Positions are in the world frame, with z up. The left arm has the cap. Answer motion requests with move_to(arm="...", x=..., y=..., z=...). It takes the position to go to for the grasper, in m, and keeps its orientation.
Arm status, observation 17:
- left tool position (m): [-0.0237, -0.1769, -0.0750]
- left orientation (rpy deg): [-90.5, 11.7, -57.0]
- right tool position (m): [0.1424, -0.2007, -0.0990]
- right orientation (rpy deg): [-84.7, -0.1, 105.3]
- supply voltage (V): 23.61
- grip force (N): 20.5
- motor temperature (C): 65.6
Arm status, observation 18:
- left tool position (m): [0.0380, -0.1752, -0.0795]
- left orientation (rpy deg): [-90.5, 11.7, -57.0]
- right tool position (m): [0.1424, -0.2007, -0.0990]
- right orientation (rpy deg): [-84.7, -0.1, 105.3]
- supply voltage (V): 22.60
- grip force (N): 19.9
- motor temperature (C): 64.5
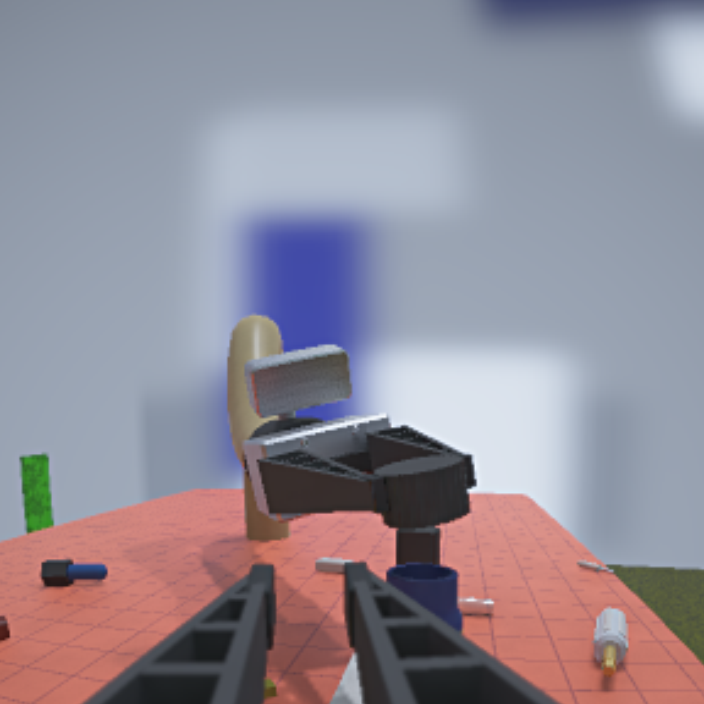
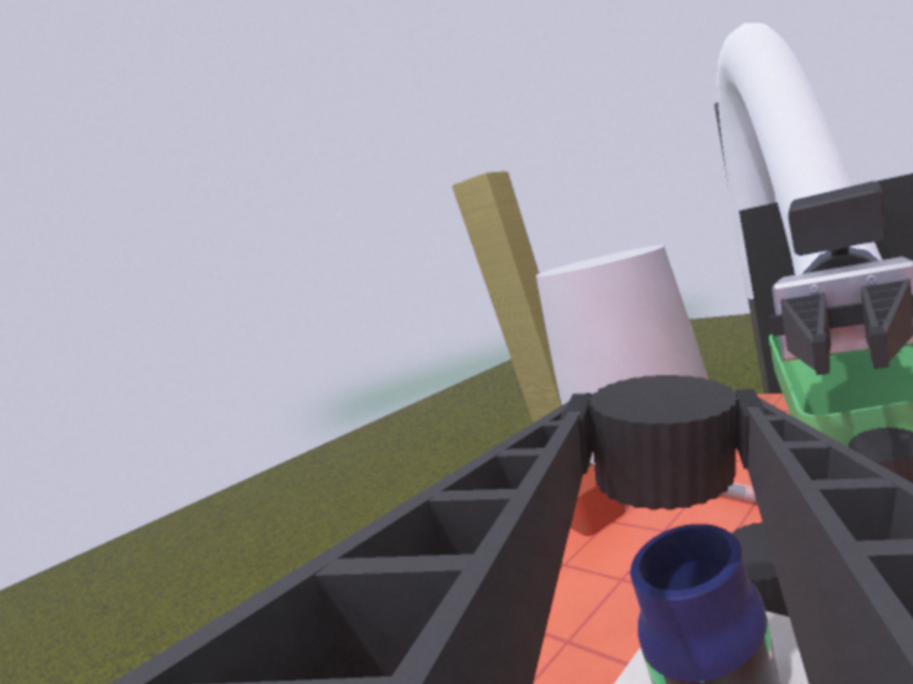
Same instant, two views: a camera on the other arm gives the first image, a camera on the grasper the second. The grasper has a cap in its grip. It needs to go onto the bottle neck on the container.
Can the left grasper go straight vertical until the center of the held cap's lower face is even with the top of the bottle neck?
move_to(arm="left", x=0.0380, y=-0.1752, z=-0.1065)
